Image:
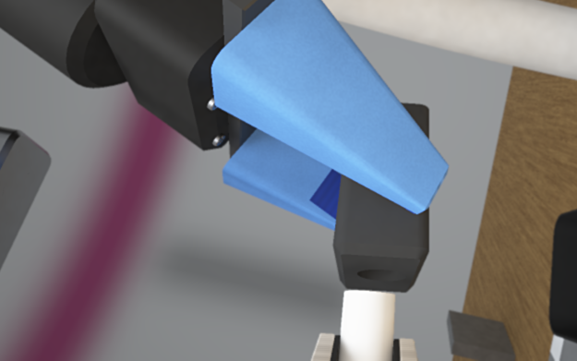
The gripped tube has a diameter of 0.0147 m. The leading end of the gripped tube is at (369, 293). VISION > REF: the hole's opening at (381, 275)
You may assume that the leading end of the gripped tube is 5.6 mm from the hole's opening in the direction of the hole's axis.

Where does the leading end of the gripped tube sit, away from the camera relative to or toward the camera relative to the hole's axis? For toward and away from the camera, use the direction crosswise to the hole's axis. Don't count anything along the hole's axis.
Toward

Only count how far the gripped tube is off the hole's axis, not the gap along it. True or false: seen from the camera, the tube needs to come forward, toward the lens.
False

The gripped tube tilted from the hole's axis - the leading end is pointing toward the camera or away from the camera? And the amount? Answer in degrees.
Toward, 6 degrees

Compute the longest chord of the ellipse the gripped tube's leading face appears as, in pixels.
50 px

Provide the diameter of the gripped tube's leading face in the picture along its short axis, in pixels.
3 px

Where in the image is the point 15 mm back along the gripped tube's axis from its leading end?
(365, 353)

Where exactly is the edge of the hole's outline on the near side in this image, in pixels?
(382, 269)

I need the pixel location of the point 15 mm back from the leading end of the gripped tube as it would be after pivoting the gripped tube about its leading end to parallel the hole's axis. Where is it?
(365, 353)

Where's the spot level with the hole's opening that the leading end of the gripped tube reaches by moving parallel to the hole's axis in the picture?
(371, 272)
